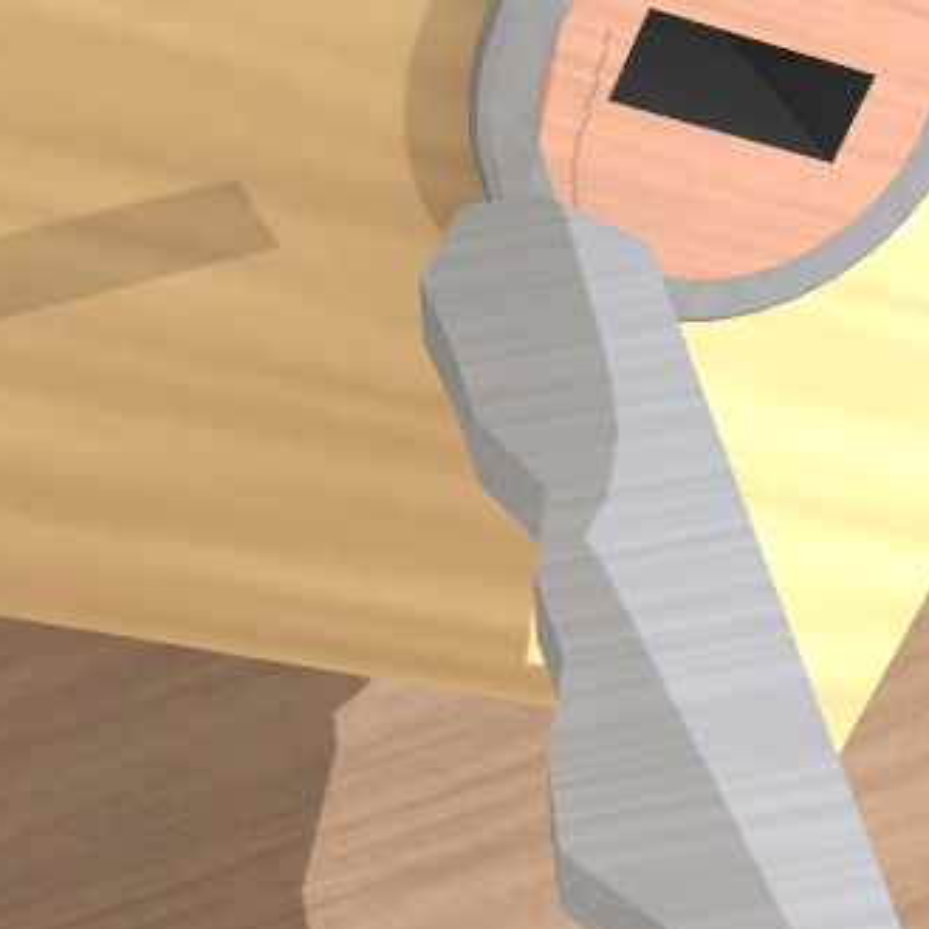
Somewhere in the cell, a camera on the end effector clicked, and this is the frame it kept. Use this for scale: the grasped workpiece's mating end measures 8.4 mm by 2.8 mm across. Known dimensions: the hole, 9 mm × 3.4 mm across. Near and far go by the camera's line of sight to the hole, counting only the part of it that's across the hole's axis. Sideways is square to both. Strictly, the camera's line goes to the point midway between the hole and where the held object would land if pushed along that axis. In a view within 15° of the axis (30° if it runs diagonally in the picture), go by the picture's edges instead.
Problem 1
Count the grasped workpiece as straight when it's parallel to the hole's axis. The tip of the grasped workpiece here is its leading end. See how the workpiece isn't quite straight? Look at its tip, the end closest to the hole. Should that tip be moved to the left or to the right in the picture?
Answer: Left
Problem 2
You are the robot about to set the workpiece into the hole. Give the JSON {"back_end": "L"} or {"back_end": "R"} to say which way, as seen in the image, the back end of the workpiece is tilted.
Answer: {"back_end": "L"}
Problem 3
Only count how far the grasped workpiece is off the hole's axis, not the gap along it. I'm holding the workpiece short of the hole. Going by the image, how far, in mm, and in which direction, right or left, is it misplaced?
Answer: 9.2 mm, left
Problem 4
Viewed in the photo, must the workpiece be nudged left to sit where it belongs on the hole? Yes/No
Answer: No
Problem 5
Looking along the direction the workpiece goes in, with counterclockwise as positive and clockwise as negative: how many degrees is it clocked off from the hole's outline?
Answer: 28°
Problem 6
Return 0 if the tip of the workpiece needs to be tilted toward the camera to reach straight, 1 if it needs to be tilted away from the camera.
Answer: 1
